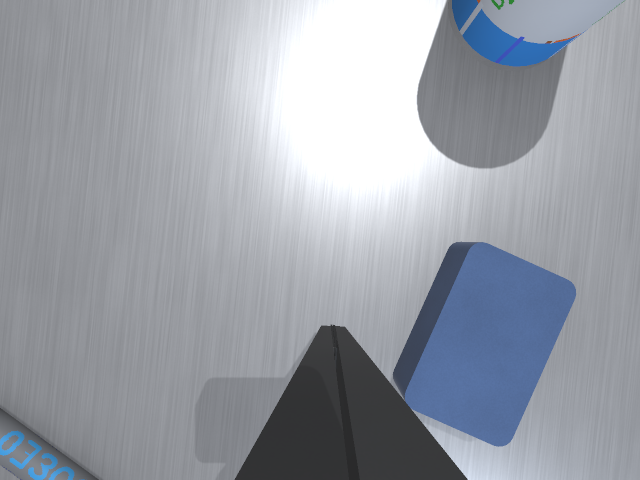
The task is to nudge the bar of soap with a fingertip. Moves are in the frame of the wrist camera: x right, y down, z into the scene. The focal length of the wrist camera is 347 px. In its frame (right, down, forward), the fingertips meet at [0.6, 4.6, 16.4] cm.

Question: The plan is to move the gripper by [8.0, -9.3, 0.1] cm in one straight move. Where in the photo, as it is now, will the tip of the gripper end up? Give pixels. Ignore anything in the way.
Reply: [501, 139]

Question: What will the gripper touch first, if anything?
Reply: Nothing

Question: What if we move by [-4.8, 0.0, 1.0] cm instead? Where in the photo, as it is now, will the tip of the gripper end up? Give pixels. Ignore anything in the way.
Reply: [236, 330]

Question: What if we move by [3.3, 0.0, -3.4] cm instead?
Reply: [423, 361]
